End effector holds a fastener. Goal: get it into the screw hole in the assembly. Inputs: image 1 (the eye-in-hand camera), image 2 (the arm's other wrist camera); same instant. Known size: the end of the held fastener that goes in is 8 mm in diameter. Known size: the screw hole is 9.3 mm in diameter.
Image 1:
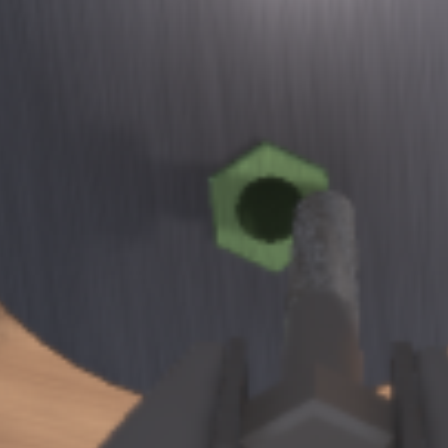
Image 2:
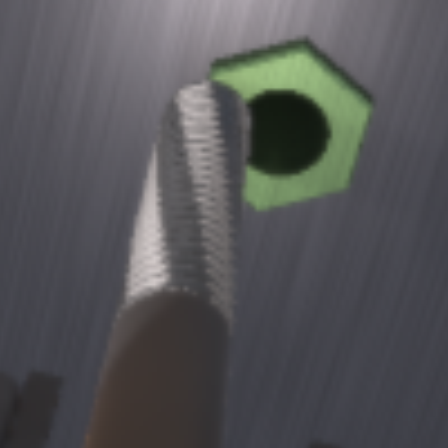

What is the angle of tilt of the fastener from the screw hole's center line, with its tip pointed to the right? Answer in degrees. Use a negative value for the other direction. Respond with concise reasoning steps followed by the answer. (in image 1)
Tip at (324, 216)
30 mm back along its center line: (321, 326)
If it were straight, that would be at (328, 307)
The difference has a component of 6.1 px to the left
At about 9.65 px/mm, that's 6.1 / 9.65 = 0.6 mm
Its back end leans asin(0.6 / 30) = 1° that way, so its tip points to the right
Answer: 1
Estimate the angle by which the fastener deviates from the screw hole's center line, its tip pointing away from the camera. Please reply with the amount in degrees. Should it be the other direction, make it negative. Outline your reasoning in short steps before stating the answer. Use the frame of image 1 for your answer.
If it were straight, the fastener would be seen about 18° from end-on
It's seen about 22° from end-on
Its back end leans 22 - 18 = 4° further from the camera, so its tip points nearer to the camera
Answer: -4
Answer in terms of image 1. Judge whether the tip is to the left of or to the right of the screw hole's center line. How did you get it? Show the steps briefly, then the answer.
Tip at (324, 216), screw hole at (270, 209)
Gap along the axis ≈ 1.6 mm
Pushed straight in, it lands at (324, 213)
Its miss has a component of 53.6 px to the right
Scale that way ≈ 7.55 px/mm
Offset = 53.6 / 7.55 = 7.1 mm
Answer: right
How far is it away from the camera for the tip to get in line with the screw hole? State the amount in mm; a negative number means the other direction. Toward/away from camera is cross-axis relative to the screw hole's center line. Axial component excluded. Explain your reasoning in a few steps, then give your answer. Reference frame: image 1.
Image 1: tip at (324, 216), screw hole at (270, 209)
Image 2: tip at (206, 117), screw hole at (280, 133)
Let g be the gap along the axis, d the offset away from image 1's camera, and s the offset to the right in image 1
s ≈ 7.1 mm
In image 1 it looks 0.2 mm out along the axis: 0.31 g + 0.95 d - 0.08 s = 0.2
In image 2 it looks -0.9 mm out along the axis: 0.53 g - 0.82 d - 0.22 s = -0.9
Solving: g = 1.7 mm, d = 0.3 mm
Answer: -0.3
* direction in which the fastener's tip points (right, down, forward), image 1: [0.05, -0.25, 0.97]
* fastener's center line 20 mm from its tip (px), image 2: (185, 251)
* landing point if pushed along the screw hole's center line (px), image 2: (208, 107)
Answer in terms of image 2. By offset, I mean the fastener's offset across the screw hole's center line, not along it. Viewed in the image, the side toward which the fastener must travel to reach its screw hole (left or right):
Right
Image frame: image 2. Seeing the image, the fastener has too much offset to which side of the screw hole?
The left
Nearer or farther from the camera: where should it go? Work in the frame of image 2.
farther
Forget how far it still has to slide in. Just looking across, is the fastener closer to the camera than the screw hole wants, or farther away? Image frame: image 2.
closer
